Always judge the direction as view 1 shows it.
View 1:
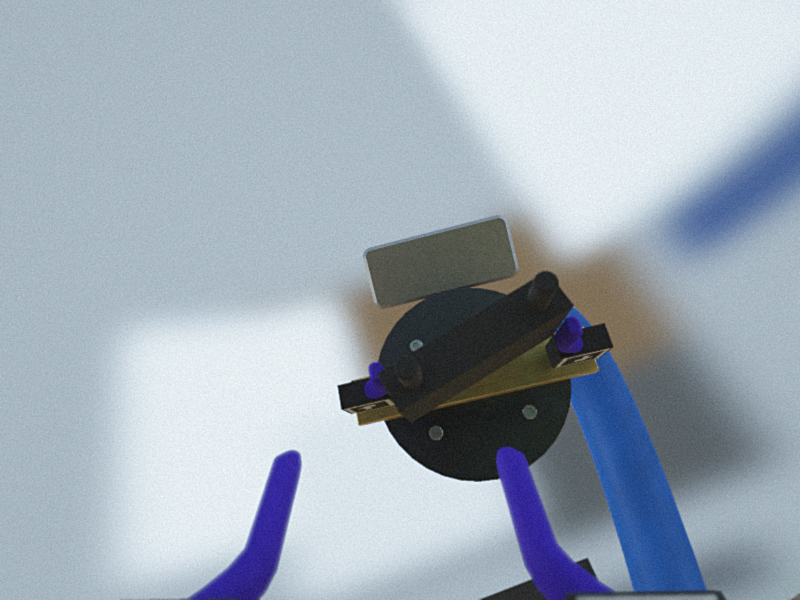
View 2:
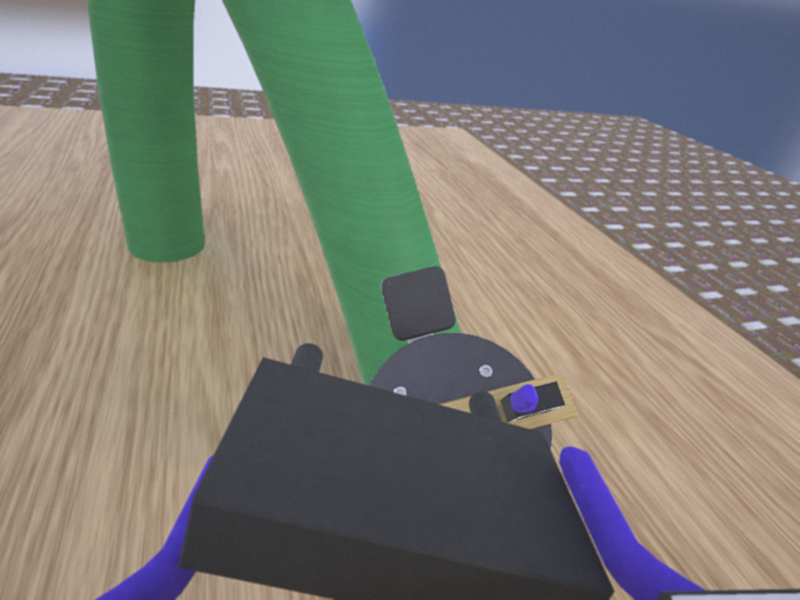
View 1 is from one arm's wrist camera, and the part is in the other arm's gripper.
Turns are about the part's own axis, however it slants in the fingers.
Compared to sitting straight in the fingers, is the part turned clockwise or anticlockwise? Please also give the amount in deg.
18° anticlockwise
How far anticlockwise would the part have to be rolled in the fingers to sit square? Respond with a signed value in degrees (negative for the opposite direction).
-18
